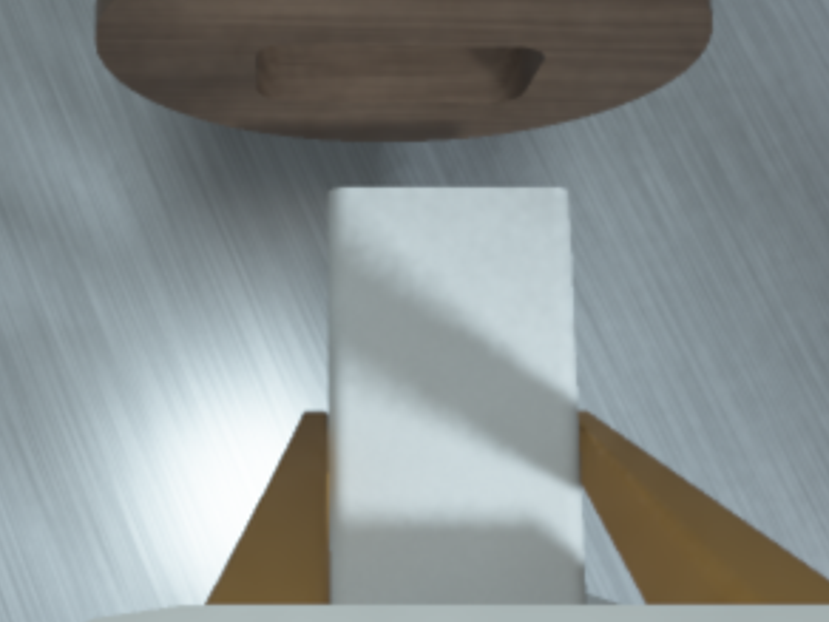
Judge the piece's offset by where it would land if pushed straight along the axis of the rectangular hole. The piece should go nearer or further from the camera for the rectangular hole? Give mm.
Nearer, 14.9 mm.

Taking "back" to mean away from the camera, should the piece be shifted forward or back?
forward

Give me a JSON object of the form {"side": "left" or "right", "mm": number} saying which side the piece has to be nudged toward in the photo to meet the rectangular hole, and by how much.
{"side": "left", "mm": 5.4}

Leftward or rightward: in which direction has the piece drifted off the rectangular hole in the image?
Rightward
